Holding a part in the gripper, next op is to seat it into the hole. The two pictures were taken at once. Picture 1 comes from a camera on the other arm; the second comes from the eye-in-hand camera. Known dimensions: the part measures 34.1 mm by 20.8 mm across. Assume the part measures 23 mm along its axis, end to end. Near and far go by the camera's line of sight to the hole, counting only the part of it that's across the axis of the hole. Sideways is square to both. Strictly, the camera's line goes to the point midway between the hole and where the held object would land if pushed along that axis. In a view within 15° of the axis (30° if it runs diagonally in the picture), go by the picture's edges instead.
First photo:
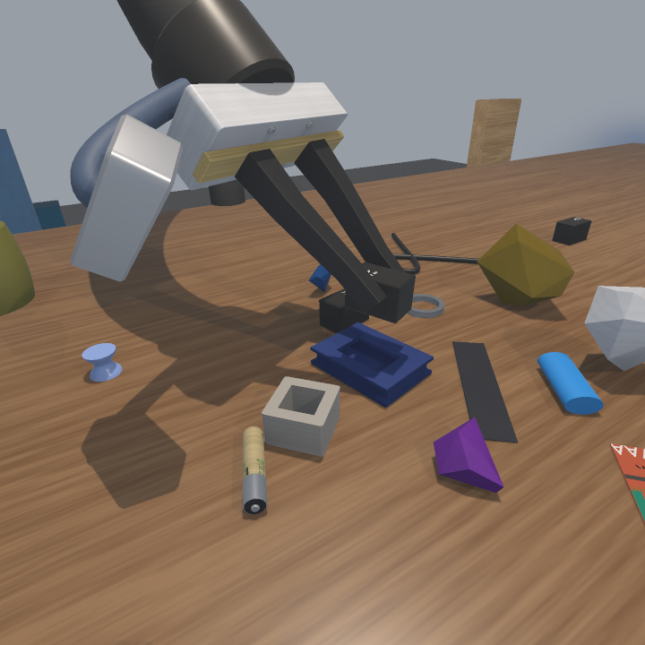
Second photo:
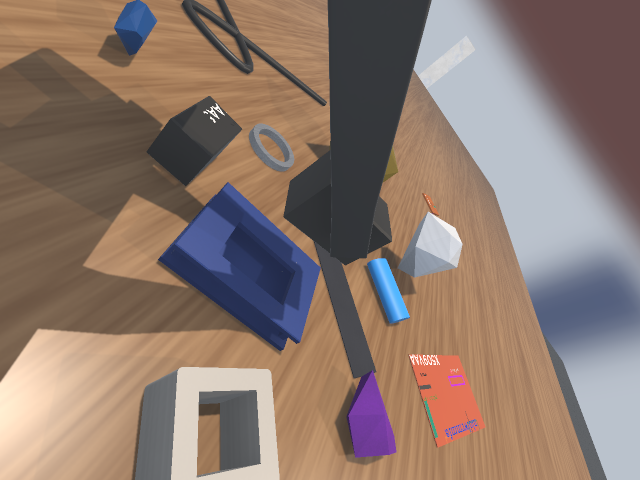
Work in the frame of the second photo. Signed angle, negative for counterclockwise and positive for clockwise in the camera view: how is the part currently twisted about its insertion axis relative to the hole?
-12°
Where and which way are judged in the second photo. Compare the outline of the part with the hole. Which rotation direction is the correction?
Clockwise
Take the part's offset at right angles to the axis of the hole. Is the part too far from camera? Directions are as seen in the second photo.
Yes
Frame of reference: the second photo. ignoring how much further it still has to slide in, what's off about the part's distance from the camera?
it's too far
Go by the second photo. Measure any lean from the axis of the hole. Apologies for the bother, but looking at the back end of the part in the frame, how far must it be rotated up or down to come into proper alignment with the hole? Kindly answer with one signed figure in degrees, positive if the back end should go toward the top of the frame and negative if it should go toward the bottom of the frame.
+2°
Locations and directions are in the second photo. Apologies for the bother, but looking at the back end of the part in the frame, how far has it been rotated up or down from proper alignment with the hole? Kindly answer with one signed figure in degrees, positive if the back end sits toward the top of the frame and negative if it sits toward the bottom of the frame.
-2°
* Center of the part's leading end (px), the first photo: (377, 309)
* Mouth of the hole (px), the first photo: (367, 353)
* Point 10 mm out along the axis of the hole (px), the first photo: (368, 340)
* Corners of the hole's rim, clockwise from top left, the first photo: (336, 349), (358, 337), (400, 357), (378, 372)
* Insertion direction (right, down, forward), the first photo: [0.02, 0.87, 0.49]
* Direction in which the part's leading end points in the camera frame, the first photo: [-0.01, 0.86, 0.51]
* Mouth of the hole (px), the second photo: (260, 263)
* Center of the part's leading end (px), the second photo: (316, 224)
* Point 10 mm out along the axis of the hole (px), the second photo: (275, 252)
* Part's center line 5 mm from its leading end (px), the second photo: (326, 218)
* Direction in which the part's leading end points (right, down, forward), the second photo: [-0.74, 0.44, 0.51]
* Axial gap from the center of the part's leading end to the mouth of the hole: 30.4 mm
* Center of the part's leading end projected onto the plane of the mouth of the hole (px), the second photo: (268, 257)
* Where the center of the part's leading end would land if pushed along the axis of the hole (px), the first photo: (375, 351)
